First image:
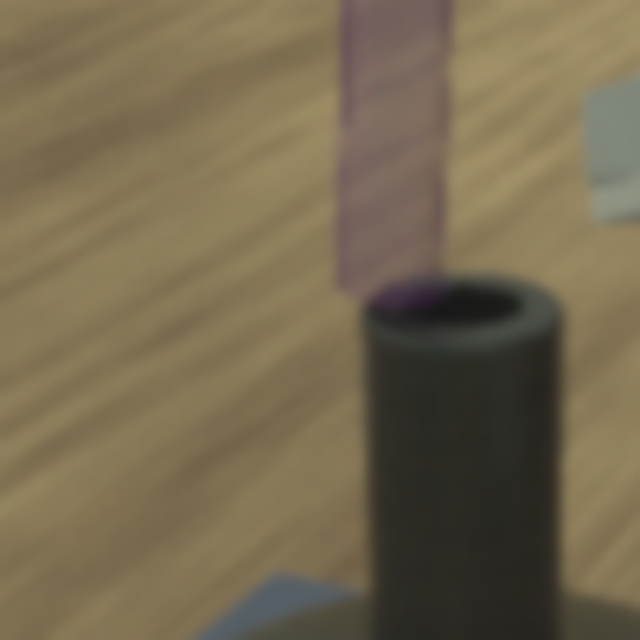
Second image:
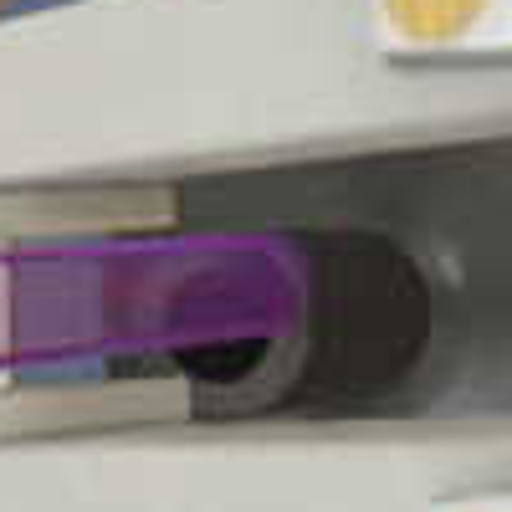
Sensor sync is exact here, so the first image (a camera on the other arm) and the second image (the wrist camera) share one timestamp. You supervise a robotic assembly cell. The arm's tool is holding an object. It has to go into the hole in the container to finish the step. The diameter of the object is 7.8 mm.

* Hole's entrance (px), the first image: [463, 305]
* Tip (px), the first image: [390, 285]
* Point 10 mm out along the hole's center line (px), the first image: [461, 172]
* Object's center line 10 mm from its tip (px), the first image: [393, 154]
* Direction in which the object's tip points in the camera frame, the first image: [-0.07, 0.90, 0.43]
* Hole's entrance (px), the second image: [216, 326]
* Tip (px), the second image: [262, 283]
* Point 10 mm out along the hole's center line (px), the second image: [167, 332]
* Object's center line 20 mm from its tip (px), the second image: [146, 295]
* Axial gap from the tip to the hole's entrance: 1.1 mm
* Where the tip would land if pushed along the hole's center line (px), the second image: [267, 283]
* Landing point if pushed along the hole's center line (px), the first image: [390, 299]
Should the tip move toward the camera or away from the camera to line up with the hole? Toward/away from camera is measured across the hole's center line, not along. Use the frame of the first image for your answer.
Toward
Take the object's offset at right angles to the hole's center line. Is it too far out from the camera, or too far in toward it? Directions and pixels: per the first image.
Too far out from the camera, 1.4 mm.
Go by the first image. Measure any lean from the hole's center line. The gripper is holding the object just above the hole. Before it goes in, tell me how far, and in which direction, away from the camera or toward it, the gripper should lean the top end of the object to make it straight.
2 degrees, away from the camera
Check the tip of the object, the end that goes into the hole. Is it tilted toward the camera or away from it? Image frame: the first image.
Away from it
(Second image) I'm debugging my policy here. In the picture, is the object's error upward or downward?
Upward
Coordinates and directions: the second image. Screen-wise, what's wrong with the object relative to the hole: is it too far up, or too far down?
It's too far up on the screen.
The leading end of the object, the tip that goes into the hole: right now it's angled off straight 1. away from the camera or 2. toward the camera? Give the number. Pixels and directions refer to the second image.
2
